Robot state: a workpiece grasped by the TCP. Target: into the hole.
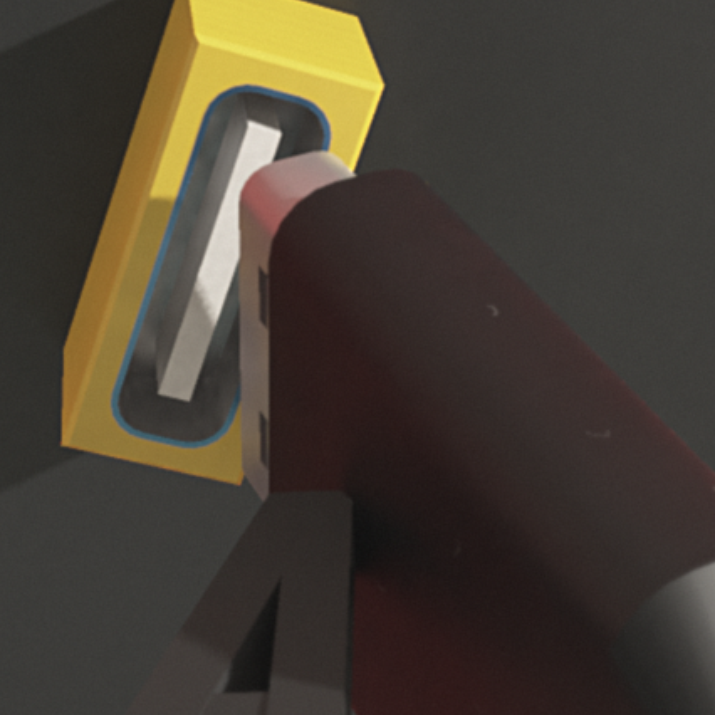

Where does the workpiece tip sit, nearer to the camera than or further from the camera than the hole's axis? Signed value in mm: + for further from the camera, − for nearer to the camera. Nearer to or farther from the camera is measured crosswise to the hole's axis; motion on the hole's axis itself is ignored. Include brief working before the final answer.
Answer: Leading end at [290, 322], hole at [219, 272]
Gap along the axis ≈ 3.9 mm
Pushed straight in, it lands at [284, 294]
Its miss has a component of 33.6 px further from the camera
Scale that way ≈ 13.71 px/mm
Offset = 33.6 / 13.71 = 2.5 mm
=> 2.5
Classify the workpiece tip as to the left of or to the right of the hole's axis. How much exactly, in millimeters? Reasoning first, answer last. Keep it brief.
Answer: Leading end at [290, 322], hole at [219, 272]
Gap along the axis ≈ 3.9 mm
Pushed straight in, it lands at [284, 294]
Its miss has a component of 61.1 px to the right
Scale that way ≈ 15.32 px/mm
Offset = 61.1 / 15.32 = 4.0 mm
=> right, 4.0 mm
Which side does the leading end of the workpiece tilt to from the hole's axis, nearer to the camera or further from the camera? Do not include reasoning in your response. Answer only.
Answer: nearer
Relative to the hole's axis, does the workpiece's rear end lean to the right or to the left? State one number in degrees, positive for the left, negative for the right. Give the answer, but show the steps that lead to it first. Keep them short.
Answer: Leading end at [290, 322]
30 mm back along its center line: [533, 630]
If it were straight, that would be at [345, 597]
The difference has a component of 185.3 px to the right
At about 19.47 px/mm, that's 185.3 / 19.47 = 9.5 mm
Its rear end leans asin(9.5 / 30) = 18° that way, so its leading end points to the left
=> -18
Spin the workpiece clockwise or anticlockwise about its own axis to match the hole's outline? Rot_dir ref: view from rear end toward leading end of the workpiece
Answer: clockwise
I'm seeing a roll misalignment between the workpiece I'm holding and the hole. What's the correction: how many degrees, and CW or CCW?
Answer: 20° CW
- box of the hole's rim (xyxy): [108, 82, 334, 448]
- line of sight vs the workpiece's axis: 43°
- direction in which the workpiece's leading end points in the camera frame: [-0.46, -0.46, 0.76]
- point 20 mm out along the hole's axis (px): [240, 428]
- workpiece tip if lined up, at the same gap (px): [222, 299]
